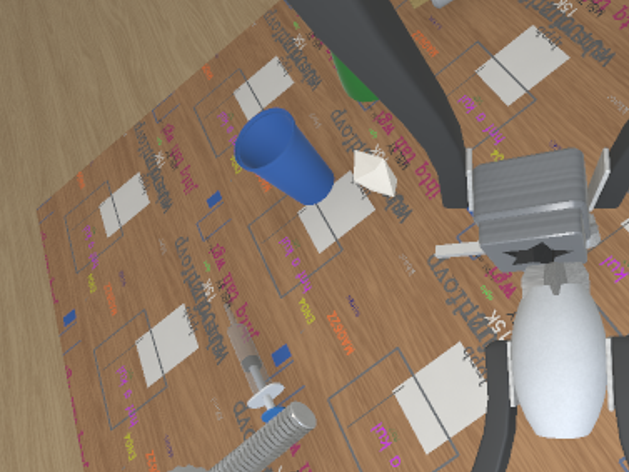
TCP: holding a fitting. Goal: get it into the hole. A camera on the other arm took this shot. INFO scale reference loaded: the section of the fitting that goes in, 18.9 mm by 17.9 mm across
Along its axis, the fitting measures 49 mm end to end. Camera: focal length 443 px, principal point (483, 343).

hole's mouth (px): (536, 255)
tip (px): (553, 264)
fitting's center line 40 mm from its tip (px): (560, 402)
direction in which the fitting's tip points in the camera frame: [-0.06, -1.00, -0.07]
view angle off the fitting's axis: 84.3°
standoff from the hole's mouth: 4.3 mm
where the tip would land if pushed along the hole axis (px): (553, 250)
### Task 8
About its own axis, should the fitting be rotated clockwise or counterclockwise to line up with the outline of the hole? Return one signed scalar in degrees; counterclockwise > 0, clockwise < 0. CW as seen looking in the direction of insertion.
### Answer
-9.5
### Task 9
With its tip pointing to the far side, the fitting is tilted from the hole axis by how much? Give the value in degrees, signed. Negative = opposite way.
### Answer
-12.1
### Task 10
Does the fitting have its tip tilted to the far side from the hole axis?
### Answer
no
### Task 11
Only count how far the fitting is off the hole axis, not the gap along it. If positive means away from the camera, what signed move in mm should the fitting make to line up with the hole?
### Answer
+3.2 mm
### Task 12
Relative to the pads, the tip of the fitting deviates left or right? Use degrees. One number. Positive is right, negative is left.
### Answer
0.0
